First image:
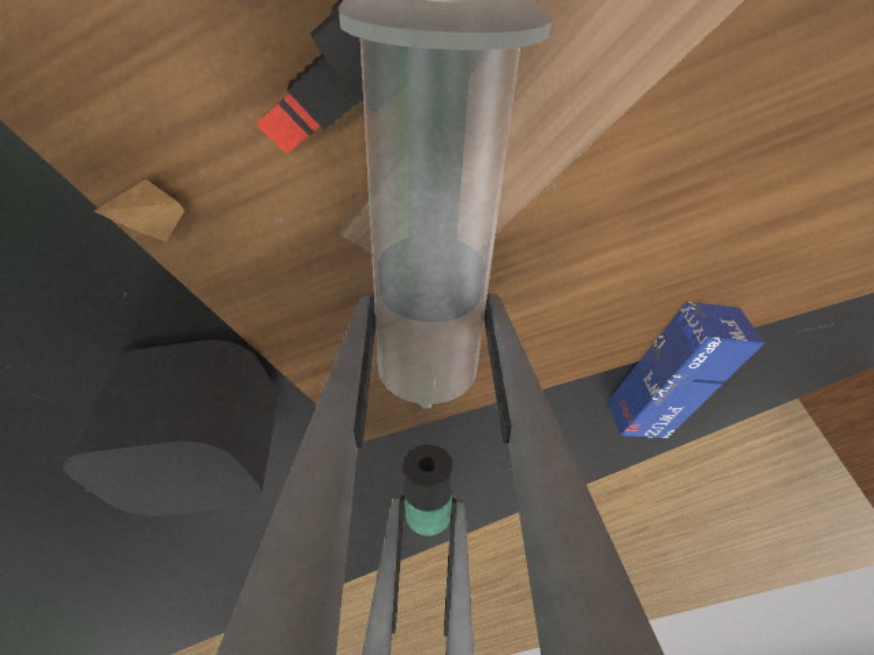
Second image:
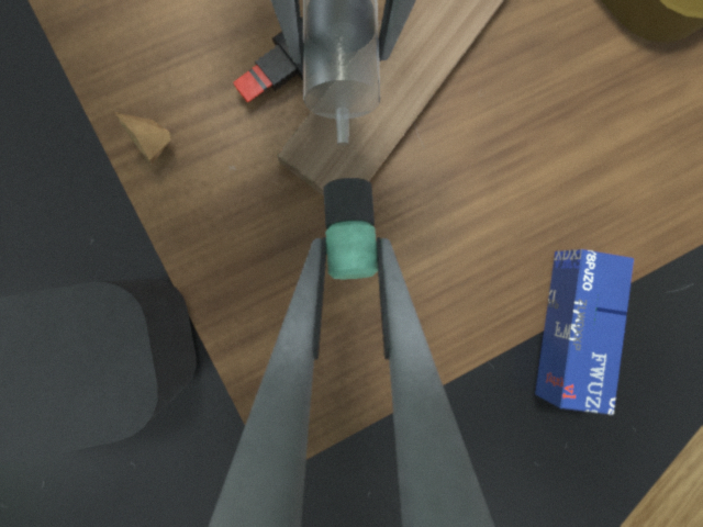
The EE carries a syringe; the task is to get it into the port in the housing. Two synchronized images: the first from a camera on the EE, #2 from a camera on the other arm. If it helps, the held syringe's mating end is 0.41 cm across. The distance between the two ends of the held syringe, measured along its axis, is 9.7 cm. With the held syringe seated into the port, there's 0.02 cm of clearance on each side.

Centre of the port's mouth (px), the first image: (427, 464)
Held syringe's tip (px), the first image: (426, 403)
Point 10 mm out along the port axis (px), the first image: (427, 438)
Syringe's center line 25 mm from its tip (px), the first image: (429, 324)
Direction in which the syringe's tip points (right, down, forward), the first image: [-0.04, 0.75, 0.66]
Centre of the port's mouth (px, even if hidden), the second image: (347, 185)
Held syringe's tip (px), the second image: (343, 144)
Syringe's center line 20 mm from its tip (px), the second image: (341, 77)
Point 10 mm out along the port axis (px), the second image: (345, 149)
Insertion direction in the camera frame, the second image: [0.06, 0.99, -0.14]
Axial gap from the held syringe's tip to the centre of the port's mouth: 14.6 mm
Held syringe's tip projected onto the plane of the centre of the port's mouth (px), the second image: (346, 194)
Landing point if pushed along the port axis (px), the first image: (426, 442)
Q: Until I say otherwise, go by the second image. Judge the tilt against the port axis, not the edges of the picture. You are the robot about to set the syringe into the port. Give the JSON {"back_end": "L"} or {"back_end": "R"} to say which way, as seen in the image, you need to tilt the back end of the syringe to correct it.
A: {"back_end": "L"}
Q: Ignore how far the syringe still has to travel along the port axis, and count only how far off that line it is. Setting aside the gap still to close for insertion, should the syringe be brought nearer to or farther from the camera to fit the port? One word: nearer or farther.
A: nearer
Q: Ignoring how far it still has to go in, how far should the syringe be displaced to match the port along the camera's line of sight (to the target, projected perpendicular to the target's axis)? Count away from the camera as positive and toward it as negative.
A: -6.8 mm
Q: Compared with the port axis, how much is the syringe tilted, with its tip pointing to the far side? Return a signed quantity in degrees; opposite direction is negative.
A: 2.1
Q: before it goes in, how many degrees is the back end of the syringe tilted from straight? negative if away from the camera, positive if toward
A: +2.1°
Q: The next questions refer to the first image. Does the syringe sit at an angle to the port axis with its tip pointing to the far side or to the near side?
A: Far side
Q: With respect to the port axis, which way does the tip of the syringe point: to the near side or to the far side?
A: Far side
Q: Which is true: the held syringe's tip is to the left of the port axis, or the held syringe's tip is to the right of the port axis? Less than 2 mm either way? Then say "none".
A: none
